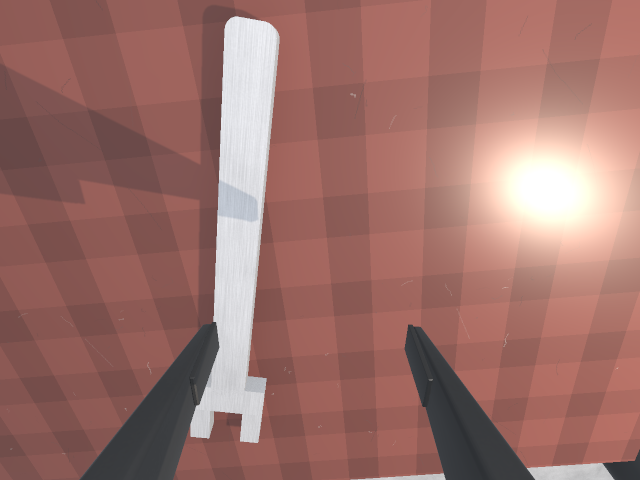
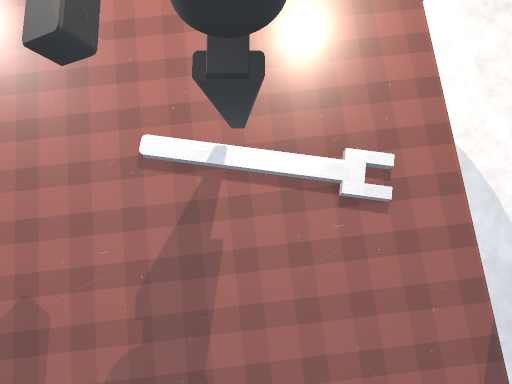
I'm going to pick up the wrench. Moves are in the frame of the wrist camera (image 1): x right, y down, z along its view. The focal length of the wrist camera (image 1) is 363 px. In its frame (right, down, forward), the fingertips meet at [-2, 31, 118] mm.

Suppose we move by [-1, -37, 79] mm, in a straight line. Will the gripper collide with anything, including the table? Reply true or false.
true

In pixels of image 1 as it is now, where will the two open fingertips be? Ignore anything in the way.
[257, 227] and [370, 229]

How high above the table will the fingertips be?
-11 mm
